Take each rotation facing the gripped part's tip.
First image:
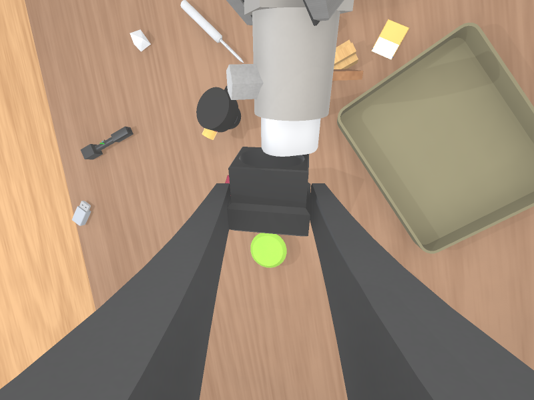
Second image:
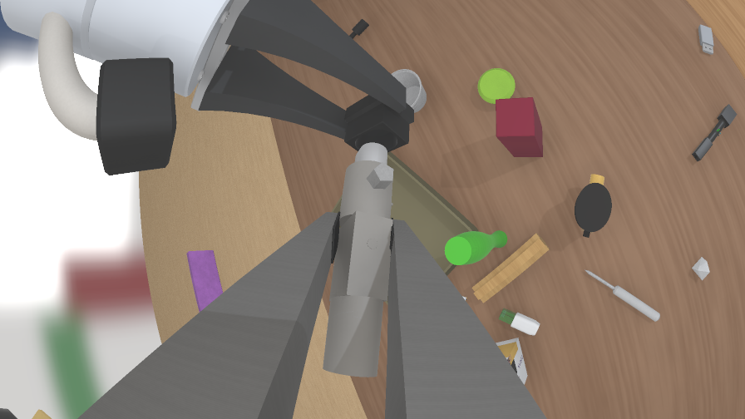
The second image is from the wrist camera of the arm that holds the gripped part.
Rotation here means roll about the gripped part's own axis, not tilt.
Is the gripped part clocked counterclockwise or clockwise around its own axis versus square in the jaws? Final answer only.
counterclockwise
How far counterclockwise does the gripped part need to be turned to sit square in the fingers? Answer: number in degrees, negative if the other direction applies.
-20
